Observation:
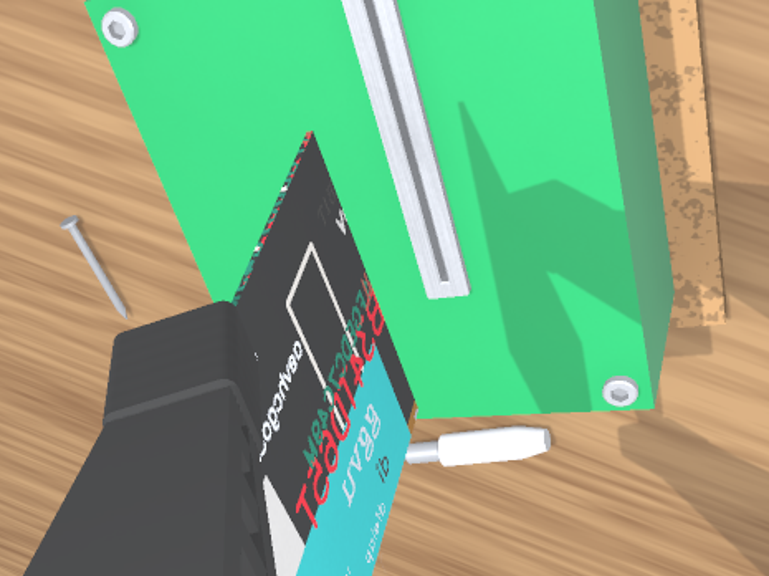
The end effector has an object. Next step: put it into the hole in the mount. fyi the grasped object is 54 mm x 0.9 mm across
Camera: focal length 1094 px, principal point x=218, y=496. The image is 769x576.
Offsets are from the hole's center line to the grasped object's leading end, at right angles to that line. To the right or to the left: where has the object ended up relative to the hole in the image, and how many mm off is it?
To the right, 4 mm

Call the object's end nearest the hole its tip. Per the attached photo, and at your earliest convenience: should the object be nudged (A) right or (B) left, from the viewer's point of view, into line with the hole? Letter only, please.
B

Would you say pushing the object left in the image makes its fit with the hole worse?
No

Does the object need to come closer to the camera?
No.

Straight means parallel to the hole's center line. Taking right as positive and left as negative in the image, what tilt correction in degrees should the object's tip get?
5°

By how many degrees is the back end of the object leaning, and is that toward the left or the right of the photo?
5°, toward the right.

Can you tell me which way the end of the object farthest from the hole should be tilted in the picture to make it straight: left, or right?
Left

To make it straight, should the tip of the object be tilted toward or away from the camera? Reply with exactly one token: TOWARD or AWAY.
AWAY

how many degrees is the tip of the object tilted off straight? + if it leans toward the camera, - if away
+5°

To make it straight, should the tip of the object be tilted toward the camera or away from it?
The tip should be tilted 5° away from the camera.
